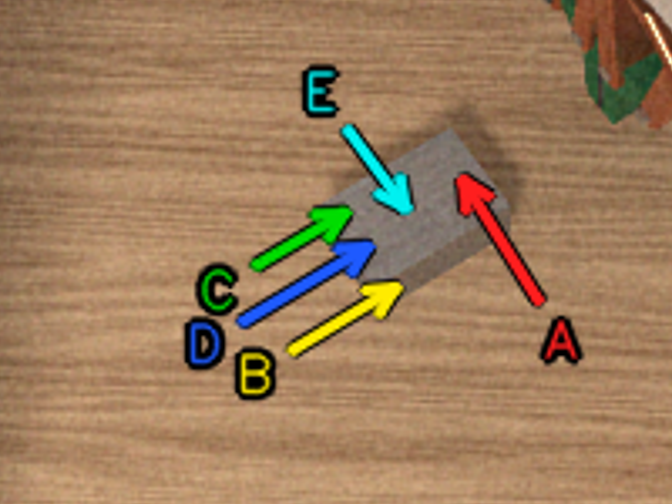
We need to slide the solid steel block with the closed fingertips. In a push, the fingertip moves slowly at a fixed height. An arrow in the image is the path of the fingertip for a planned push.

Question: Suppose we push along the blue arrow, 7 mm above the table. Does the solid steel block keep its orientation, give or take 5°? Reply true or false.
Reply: true

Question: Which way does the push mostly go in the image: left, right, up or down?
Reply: right
